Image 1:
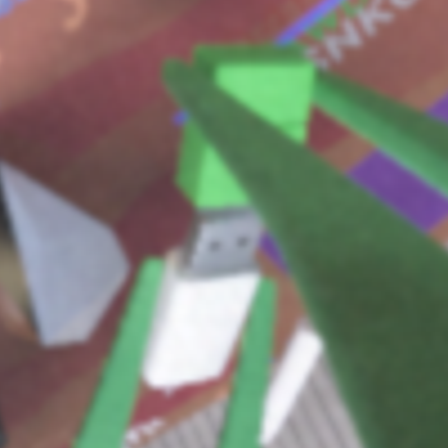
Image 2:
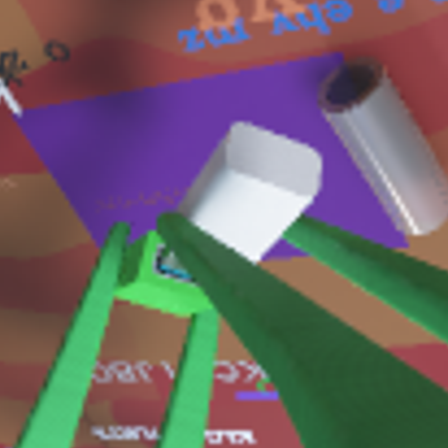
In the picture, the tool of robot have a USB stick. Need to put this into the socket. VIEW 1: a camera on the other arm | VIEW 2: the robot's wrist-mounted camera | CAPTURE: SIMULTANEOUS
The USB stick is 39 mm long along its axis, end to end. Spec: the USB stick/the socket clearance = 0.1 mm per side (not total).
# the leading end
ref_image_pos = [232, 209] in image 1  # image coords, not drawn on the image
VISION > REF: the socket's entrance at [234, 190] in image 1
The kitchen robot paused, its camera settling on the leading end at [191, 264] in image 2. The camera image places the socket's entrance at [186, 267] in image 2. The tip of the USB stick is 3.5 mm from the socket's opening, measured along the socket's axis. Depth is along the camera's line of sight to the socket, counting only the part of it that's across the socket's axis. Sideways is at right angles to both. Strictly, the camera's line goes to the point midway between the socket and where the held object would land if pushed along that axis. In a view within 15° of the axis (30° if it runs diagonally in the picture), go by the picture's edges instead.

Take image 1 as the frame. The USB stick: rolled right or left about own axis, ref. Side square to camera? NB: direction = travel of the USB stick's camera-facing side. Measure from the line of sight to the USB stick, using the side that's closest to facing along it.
Right
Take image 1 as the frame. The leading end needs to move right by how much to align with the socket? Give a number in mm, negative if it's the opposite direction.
-0.1
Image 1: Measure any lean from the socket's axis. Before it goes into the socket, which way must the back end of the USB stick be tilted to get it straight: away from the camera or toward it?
The back end must be tilted 15° toward the camera.
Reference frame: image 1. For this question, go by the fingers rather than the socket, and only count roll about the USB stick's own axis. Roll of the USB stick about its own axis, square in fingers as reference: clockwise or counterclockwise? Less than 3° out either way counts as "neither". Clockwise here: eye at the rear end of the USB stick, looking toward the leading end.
Clockwise
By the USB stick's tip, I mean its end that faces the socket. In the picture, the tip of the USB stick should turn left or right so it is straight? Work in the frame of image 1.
left
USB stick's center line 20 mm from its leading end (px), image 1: [204, 293]
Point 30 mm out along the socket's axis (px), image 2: [241, 241]
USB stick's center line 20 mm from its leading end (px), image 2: [230, 216]
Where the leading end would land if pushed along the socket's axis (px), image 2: [186, 267]
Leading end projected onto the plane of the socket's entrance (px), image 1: [235, 190]
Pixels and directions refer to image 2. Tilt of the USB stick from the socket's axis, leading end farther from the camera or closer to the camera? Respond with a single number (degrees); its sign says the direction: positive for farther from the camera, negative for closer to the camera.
-10
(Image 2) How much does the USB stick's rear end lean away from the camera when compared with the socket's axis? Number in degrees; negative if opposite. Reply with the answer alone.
10
